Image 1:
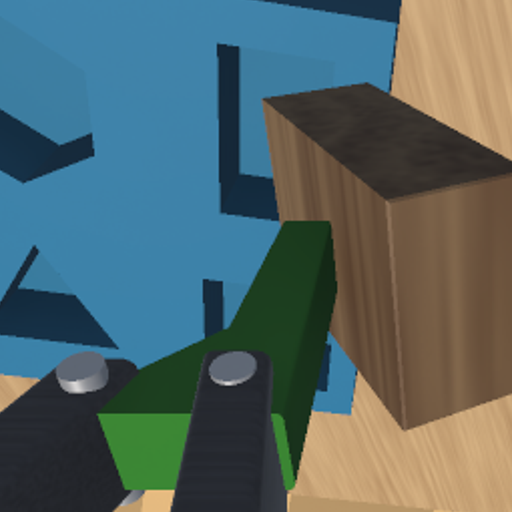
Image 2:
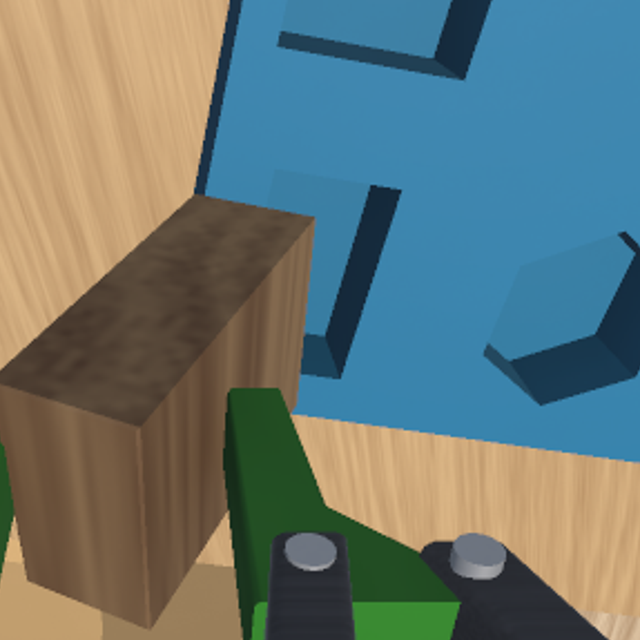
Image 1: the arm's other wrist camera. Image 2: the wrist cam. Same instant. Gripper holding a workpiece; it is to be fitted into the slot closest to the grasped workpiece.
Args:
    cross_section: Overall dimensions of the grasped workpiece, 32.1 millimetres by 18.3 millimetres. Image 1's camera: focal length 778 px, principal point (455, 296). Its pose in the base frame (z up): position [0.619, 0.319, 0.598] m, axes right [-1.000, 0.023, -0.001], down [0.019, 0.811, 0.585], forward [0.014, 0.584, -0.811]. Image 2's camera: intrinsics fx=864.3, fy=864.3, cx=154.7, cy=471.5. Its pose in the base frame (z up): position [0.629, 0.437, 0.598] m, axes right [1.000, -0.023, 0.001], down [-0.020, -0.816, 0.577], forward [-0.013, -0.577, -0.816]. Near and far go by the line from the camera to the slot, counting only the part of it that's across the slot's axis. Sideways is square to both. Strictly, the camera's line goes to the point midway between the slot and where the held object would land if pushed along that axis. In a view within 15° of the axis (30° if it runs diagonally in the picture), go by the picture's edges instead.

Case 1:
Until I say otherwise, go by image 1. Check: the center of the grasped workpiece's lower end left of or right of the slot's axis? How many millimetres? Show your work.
Tip at (326, 181), slot at (273, 142)
Gap along the axis ≈ 12.5 mm
Pushed straight in, it lands at (335, 150)
Its miss has a component of 60.4 px right
Scale that way ≈ 5.51 px/mm
Offset = 60.4 / 5.51 = 11.0 mm
So: 11.0 mm right

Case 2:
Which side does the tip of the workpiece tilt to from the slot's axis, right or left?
left

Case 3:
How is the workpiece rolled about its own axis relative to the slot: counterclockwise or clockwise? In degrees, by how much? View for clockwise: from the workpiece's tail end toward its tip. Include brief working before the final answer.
Across its tip, its midline runs from (274, 191) to (374, 171)
Matched to the slot, that would run from (274, 183) to (374, 179)
So it's rolled about 9° counterclockwise
So: 9° counterclockwise

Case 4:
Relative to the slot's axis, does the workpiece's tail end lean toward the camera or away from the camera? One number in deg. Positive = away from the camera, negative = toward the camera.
-19
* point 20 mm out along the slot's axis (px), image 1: (250, 193)
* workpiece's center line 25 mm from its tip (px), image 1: (381, 232)
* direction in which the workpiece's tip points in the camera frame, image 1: [-0.46, -0.42, 0.78]
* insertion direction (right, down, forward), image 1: [0.00, -0.58, 0.81]
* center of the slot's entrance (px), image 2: (310, 282)
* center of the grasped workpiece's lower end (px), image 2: (249, 303)
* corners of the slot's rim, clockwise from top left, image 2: (275, 168), (402, 189), (340, 379), (228, 363)
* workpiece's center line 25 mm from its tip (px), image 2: (176, 392)
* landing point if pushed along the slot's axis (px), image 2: (242, 272)

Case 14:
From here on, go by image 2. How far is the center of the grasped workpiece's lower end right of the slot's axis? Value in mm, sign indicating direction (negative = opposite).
-10.0
